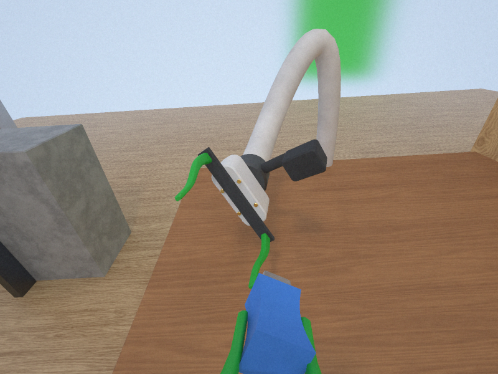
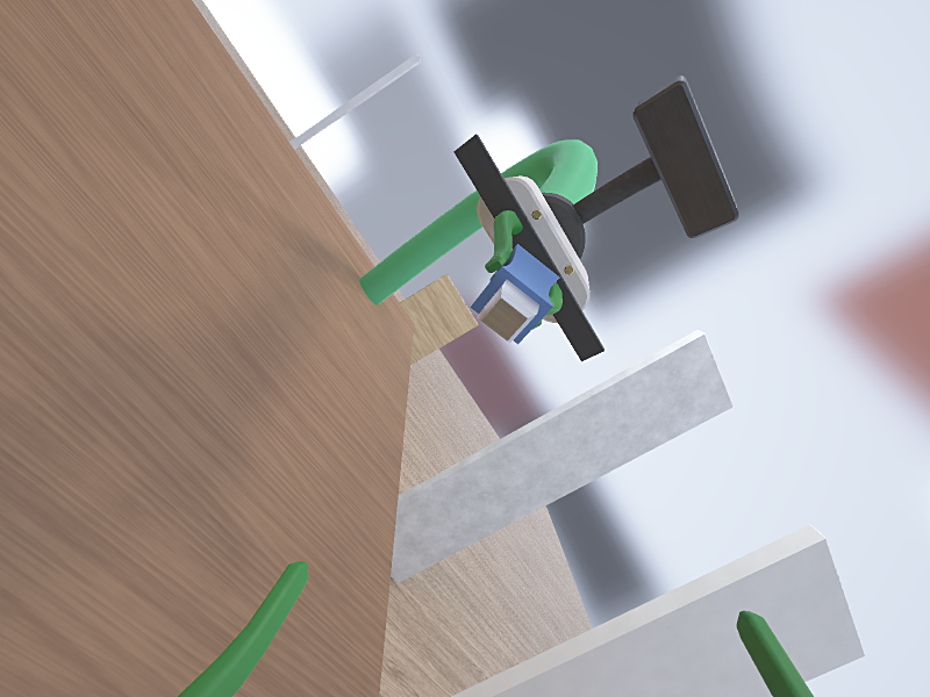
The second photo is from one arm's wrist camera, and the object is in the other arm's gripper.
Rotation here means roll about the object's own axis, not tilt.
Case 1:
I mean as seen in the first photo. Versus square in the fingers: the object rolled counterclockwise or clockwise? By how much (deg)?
Clockwise, 20°

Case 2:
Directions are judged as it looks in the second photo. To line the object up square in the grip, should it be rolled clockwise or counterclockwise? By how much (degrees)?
Clockwise, 20°

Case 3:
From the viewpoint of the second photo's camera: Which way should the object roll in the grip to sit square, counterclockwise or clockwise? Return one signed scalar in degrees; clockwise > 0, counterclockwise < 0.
+20

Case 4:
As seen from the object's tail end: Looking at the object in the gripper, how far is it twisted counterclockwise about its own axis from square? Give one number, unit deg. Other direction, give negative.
-20
